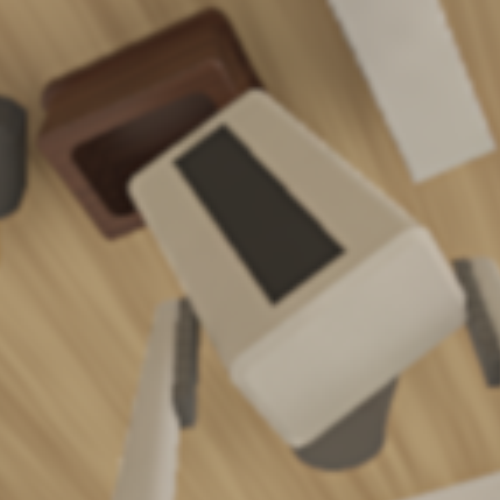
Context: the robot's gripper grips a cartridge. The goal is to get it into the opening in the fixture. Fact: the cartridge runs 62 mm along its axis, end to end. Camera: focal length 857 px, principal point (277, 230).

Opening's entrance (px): (158, 157)
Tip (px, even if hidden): (217, 169)
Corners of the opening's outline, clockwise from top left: (64, 149), (205, 86), (249, 165), (114, 221)
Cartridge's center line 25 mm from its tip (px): (261, 224)
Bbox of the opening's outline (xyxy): [64, 86, 249, 221]
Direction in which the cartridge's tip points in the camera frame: [-0.35, -0.42, 0.84]
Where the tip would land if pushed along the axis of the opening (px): (217, 142)
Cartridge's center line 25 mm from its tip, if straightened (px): (217, 249)
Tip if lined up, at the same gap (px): (155, 184)
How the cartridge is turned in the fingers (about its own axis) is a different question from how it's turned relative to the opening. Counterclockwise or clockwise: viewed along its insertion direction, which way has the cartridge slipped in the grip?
It has slipped counterclockwise in the grip.
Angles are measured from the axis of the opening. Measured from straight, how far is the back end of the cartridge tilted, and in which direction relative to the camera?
11.1°, toward the camera
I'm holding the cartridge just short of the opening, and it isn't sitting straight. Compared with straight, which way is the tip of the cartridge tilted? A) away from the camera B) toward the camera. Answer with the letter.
A
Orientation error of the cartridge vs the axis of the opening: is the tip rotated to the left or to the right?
Left
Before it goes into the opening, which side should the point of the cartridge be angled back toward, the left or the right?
It should be angled back toward the right.
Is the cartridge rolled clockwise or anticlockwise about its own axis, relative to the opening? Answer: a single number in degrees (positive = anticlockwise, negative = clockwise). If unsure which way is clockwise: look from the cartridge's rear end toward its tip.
+5.2
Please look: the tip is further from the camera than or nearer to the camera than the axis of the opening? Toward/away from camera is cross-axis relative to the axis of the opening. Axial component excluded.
Nearer
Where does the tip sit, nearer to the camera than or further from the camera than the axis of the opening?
Nearer
